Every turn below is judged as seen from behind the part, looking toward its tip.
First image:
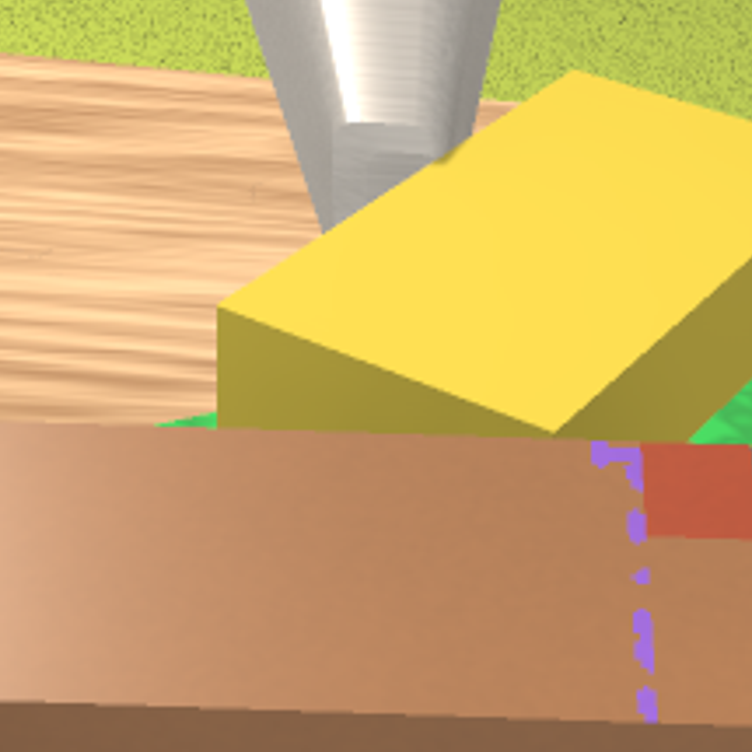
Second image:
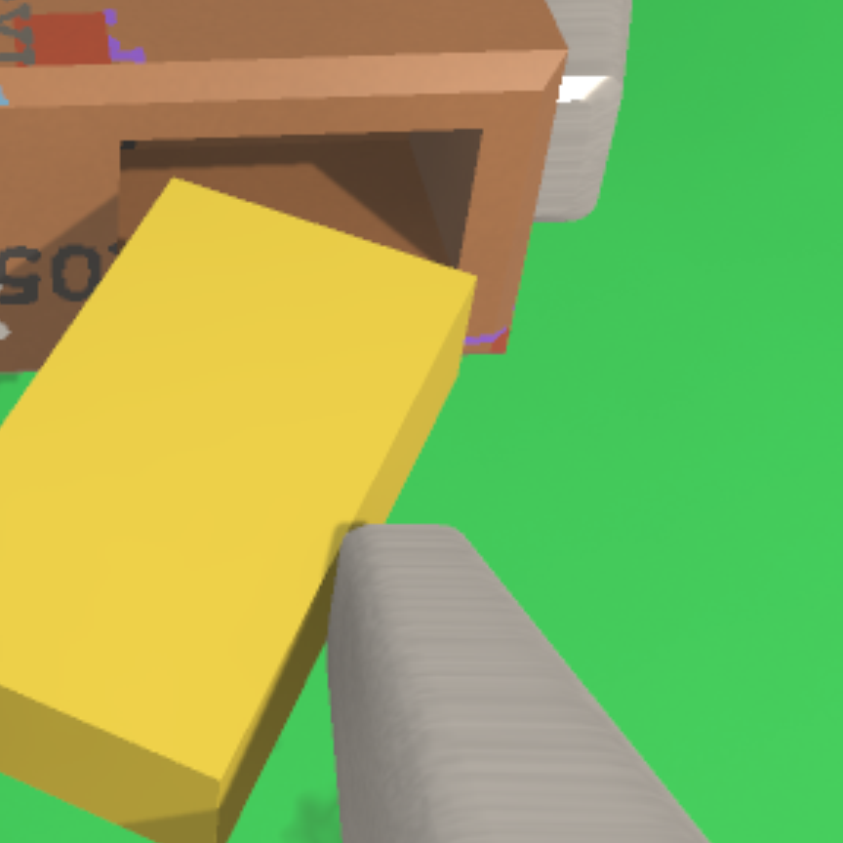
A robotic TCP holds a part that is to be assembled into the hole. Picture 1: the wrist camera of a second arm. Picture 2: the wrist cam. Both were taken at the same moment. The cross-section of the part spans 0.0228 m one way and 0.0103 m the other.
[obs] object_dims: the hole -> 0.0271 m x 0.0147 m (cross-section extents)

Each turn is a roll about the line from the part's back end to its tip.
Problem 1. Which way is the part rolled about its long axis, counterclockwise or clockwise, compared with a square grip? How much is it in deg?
counterclockwise, 1 degree
